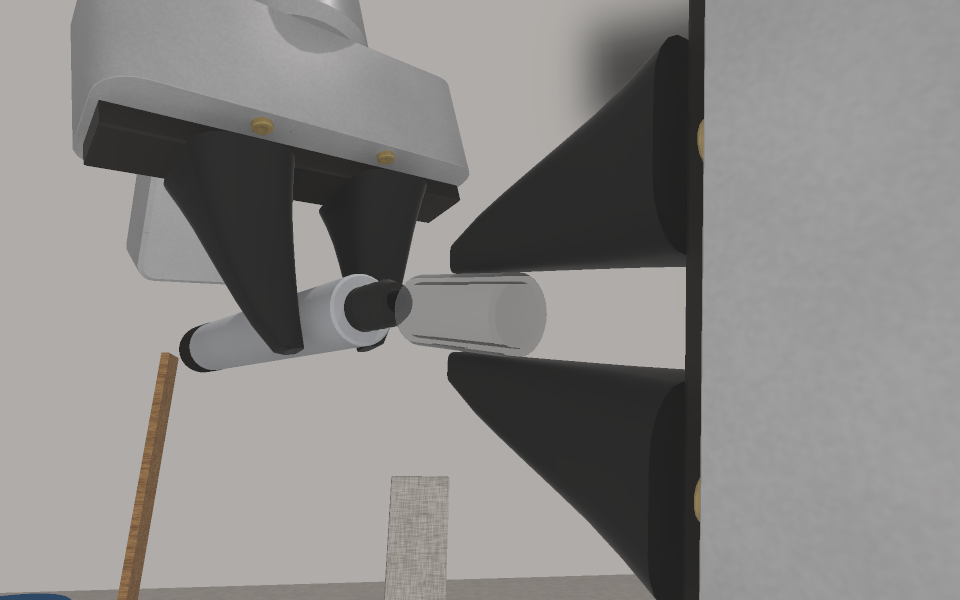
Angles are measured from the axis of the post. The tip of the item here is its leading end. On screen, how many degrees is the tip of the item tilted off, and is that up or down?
9°, up
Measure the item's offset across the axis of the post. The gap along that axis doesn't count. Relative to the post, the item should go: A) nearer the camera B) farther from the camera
B
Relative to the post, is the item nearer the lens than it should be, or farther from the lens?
Nearer
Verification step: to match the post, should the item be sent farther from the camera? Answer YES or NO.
YES
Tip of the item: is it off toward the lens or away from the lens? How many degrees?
Away from the lens, 3°
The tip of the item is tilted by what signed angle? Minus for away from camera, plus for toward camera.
-3°
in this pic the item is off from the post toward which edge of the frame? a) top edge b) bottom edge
b
